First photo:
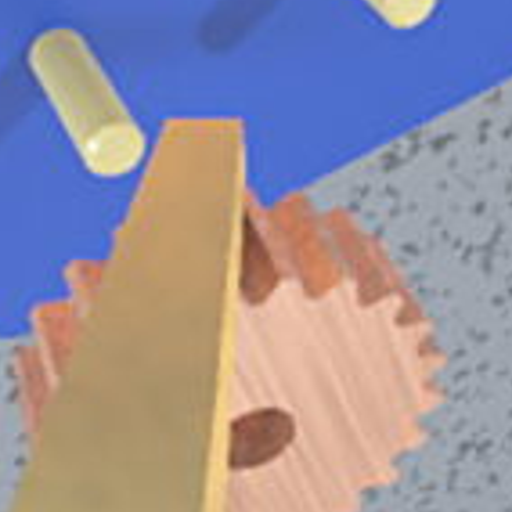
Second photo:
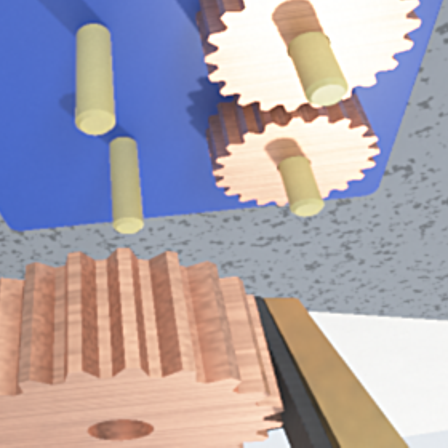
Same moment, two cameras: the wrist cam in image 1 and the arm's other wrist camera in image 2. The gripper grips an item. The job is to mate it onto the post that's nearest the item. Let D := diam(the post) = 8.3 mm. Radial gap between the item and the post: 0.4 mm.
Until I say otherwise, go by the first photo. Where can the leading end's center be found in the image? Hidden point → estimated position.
(214, 344)
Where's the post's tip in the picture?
(117, 154)
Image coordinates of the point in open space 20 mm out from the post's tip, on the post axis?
(170, 244)
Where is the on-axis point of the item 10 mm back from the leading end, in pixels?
(241, 408)
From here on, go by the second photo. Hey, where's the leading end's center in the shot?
(114, 322)
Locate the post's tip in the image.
(95, 125)
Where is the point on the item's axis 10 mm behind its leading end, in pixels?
(118, 393)
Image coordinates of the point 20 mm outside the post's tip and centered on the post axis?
(97, 213)
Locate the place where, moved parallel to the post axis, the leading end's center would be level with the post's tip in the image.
(105, 119)
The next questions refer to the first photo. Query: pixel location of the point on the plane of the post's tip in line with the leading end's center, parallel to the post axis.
(99, 146)
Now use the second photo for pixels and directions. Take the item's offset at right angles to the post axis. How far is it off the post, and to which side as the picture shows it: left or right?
2.2 mm to the right
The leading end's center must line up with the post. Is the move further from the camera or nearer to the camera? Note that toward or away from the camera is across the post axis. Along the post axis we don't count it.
further
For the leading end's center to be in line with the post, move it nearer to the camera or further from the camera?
further
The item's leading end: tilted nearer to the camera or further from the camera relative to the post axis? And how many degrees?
further, 5 degrees
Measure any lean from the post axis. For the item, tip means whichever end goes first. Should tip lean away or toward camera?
toward
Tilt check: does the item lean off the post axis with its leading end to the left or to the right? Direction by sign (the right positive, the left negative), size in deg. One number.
-1
